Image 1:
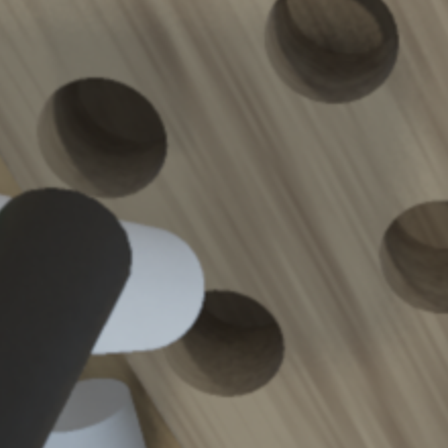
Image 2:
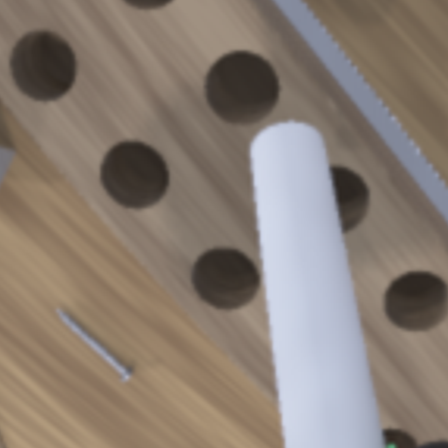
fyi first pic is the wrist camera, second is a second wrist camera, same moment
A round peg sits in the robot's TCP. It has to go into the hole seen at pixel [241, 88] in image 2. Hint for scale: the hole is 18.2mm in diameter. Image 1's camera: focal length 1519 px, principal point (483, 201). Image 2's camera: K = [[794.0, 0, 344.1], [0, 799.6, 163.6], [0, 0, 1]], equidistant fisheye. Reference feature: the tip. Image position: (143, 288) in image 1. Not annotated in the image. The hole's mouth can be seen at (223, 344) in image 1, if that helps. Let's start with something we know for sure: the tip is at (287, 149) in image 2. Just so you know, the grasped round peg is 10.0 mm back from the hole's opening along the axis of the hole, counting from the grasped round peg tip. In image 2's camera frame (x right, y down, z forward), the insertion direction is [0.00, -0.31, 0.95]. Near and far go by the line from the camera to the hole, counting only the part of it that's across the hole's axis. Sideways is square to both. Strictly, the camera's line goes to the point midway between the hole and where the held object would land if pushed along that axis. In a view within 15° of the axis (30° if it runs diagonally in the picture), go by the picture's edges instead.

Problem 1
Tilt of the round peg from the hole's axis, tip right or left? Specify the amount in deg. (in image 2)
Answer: Left, 18°
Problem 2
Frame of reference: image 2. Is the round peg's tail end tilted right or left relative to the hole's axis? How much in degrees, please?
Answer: Right, 18°
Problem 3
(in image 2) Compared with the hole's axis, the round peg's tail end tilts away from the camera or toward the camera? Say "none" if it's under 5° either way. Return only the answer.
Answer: Away
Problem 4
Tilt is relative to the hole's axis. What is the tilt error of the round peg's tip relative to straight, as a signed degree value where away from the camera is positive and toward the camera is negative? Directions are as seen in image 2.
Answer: -23°
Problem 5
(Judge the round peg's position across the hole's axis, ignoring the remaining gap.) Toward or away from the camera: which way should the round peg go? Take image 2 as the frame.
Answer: Toward the camera
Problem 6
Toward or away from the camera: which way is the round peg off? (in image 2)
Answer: Away from the camera
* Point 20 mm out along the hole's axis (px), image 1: (197, 418)
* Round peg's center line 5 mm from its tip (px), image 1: (132, 287)
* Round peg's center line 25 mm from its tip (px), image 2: (300, 233)
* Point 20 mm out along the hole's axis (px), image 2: (230, 108)
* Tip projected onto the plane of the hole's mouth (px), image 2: (290, 137)
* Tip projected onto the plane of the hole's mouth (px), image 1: (158, 255)
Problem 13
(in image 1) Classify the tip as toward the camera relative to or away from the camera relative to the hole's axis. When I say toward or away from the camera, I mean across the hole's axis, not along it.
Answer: Toward
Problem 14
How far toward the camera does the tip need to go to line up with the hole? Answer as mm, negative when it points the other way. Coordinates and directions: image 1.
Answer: -9.9
